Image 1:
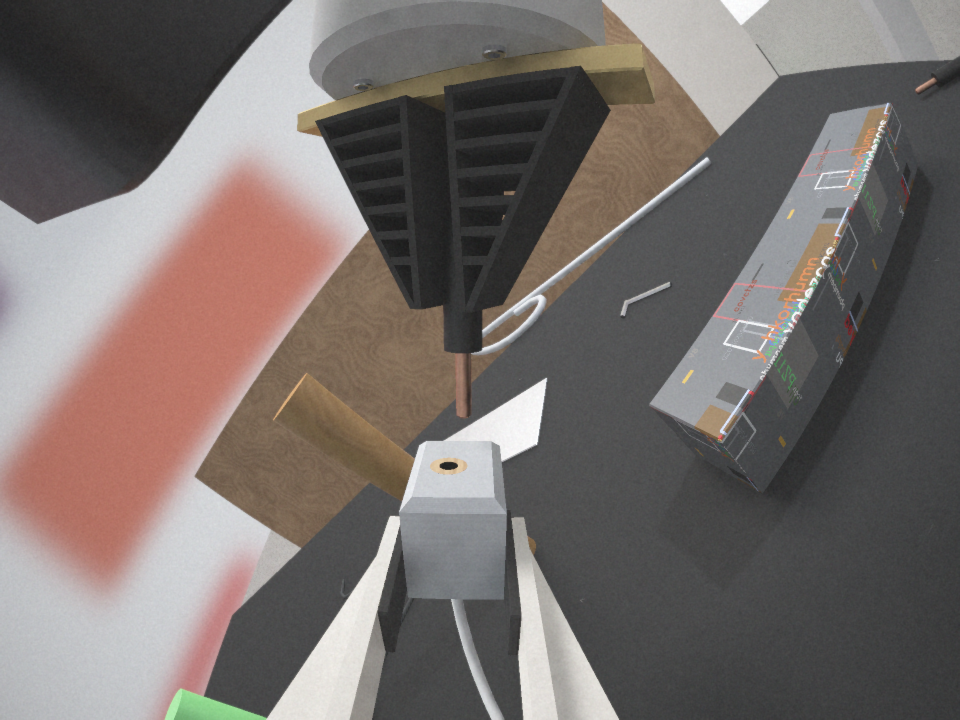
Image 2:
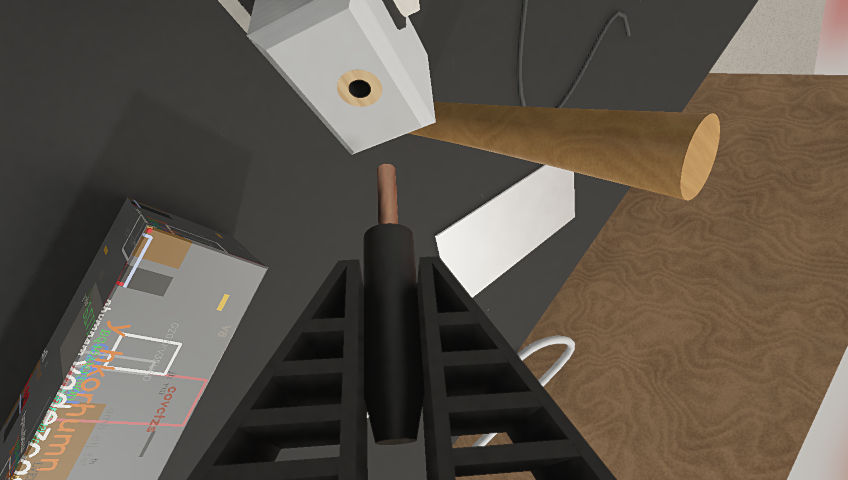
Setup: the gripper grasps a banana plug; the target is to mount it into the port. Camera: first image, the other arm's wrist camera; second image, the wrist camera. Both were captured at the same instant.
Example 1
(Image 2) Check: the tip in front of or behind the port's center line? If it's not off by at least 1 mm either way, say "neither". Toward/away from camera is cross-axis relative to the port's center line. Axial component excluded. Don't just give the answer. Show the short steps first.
Image 2: tip at (386, 167), port at (359, 88)
Image 1: tip at (464, 416), port at (448, 465)
Let g be the gap along the axis, d the offset away from image 2's camera, and s the offset to the right in image 2
s ≈ 5.2 mm
In image 2 it looks 16.1 mm out along the axis: 0.63 g + 0.78 d - 0.04 s = 16.1
In image 1 it looks 12.8 mm out along the axis: 0.89 g + 0.37 d + 0.24 s = 12.8
Solving: g = 6.5 mm, d = 15.7 mm
Final answer: Behind
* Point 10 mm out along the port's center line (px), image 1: (447, 426)
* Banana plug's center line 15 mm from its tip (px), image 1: (463, 360)
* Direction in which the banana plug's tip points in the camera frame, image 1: [0.00, 0.97, 0.23]
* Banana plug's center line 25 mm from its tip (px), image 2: (389, 268)
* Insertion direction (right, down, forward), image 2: [-0.07, -0.85, 0.52]
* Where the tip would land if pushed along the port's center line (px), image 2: (385, 146)
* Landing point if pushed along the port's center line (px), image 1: (464, 438)
